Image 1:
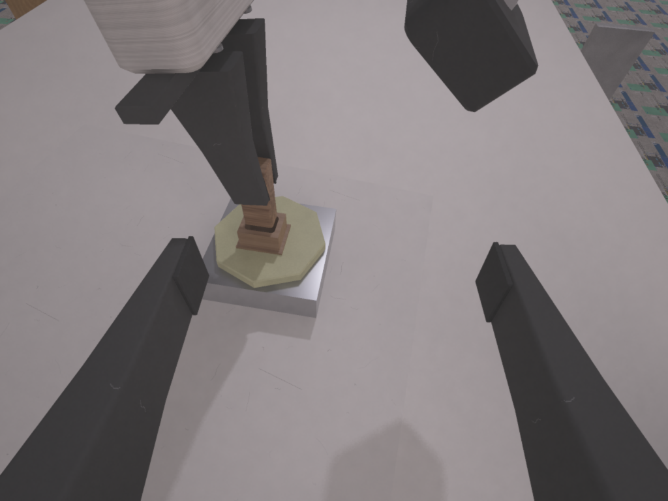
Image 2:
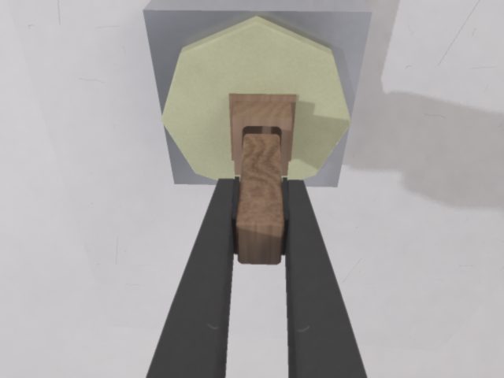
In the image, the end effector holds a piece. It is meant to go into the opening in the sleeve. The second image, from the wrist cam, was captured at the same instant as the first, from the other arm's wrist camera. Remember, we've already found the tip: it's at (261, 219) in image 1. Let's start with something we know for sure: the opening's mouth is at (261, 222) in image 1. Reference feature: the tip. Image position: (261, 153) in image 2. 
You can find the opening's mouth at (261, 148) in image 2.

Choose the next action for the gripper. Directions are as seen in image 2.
It's lined up and straight, so guide it straight in.
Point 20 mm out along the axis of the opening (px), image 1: (257, 198)
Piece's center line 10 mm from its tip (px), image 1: (259, 207)
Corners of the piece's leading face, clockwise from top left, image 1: (251, 210), (276, 214), (271, 227), (245, 224)
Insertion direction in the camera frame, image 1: [-0.04, 0.61, 0.79]
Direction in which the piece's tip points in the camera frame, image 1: [-0.04, 0.61, 0.79]
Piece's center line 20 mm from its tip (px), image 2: (260, 192)
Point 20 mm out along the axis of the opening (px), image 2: (260, 185)
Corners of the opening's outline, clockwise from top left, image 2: (241, 125), (282, 126), (279, 169), (242, 168)
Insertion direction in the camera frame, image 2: [0.03, -0.66, 0.75]
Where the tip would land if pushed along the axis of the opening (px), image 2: (261, 148)
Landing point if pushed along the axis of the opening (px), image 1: (261, 222)
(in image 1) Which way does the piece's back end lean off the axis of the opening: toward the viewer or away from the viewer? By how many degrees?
0.0°
